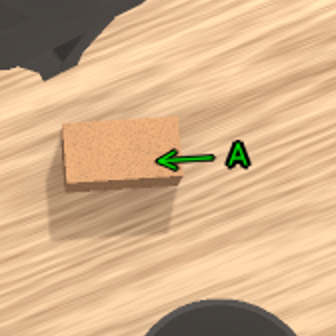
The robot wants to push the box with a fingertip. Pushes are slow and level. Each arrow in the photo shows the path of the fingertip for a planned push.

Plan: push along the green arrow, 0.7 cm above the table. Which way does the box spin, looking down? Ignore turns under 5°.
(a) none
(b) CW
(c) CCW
a
